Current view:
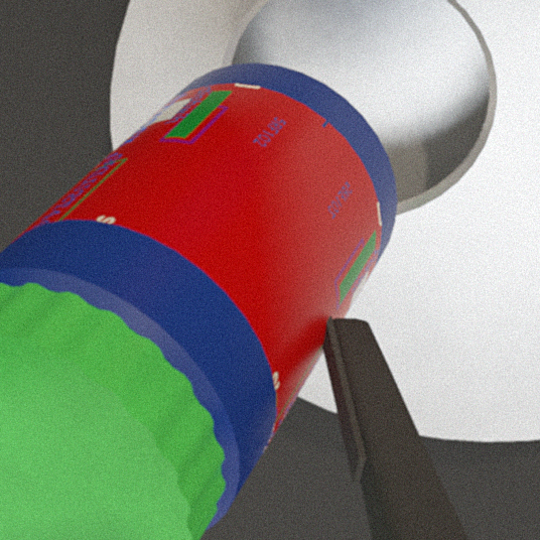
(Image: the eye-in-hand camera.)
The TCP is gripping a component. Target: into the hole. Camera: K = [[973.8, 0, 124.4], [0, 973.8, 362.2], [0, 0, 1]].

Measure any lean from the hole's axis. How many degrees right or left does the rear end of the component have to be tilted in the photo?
9.3° right.
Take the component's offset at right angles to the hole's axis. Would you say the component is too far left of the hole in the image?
Yes
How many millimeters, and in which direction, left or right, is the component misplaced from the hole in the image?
10 mm, left
